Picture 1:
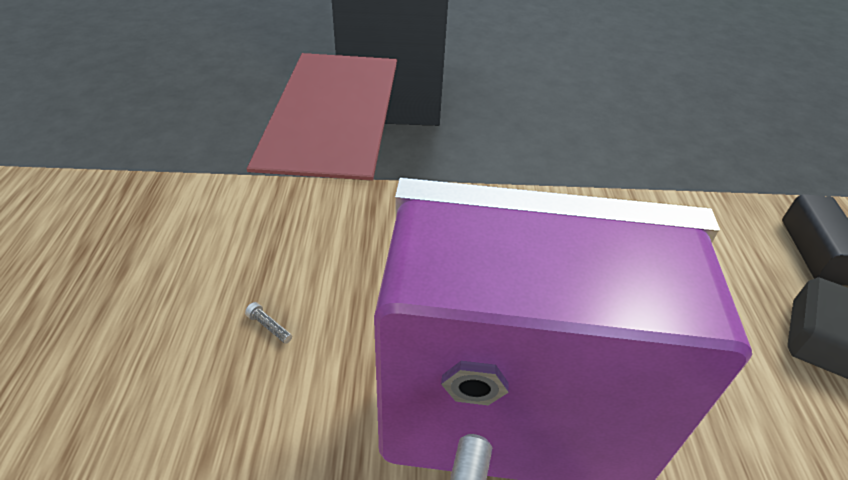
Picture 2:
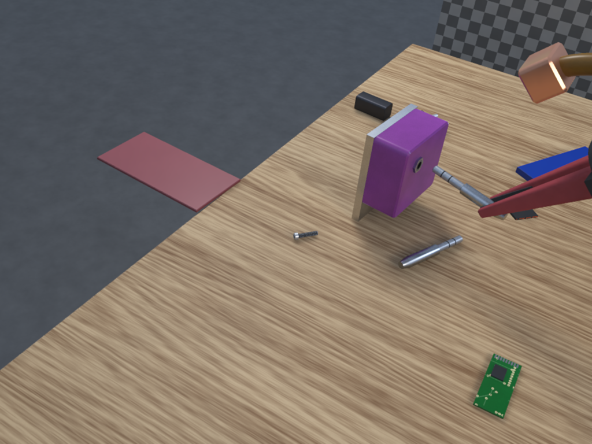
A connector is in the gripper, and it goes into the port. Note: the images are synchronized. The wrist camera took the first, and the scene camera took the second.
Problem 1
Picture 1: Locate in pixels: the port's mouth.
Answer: (474, 388)
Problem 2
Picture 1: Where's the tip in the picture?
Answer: (476, 439)
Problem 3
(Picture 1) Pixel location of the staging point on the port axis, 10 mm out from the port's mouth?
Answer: (472, 432)
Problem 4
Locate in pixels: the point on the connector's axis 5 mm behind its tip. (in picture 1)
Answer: (471, 465)
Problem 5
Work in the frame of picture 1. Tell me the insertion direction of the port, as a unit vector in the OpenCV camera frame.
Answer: [0.11, -0.69, 0.72]
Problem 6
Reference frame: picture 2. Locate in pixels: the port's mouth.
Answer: (419, 165)
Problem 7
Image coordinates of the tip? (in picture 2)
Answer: (434, 168)
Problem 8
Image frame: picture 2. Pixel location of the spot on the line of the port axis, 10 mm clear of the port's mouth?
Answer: (429, 170)
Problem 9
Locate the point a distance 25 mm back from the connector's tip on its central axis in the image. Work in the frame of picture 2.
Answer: (458, 184)
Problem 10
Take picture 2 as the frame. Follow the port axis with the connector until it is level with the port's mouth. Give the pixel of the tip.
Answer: (420, 161)
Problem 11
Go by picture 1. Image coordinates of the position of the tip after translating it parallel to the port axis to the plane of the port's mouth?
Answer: (479, 380)
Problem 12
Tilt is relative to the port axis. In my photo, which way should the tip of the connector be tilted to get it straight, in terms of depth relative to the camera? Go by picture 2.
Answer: Toward the camera
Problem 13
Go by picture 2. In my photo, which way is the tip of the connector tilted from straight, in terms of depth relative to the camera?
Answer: Away from the camera
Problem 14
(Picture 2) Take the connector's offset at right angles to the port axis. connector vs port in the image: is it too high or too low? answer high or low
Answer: high
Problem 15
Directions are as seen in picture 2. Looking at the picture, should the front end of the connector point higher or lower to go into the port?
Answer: lower
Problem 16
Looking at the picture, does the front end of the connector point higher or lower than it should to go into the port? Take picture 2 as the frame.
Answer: higher
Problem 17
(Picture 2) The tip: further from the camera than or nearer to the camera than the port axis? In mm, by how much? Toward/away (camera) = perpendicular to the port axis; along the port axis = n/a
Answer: 1 mm nearer
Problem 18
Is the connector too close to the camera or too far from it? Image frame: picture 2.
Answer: Too close
